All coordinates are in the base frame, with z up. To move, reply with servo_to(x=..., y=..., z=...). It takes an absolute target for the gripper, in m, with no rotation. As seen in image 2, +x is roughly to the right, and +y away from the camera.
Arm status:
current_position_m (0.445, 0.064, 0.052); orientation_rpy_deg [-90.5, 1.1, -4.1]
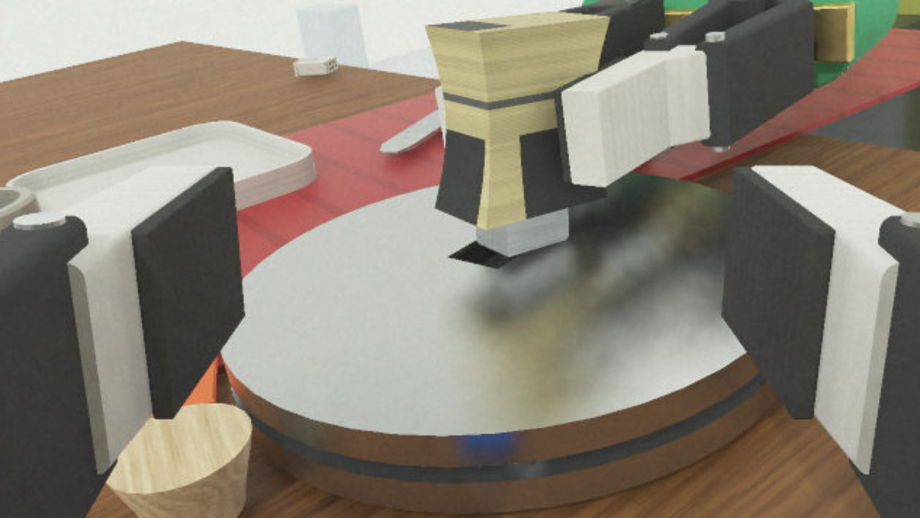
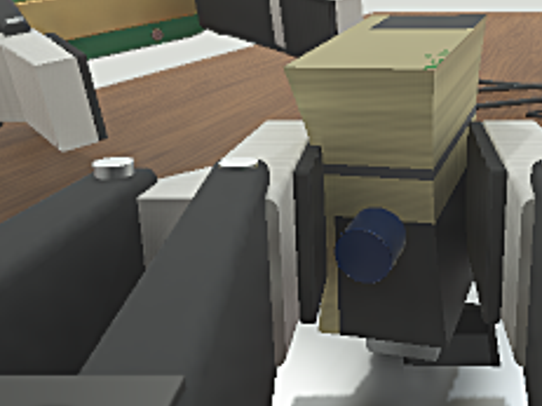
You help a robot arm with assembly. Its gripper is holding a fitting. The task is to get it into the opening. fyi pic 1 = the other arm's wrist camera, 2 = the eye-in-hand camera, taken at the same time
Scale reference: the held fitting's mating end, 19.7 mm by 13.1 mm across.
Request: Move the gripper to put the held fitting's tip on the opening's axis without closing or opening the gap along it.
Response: servo_to(x=0.452, y=0.064, z=0.052)

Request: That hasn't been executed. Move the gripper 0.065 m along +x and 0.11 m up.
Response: servo_to(x=0.510, y=0.064, z=0.162)

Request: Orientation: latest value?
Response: [-90.5, 1.1, -4.1]
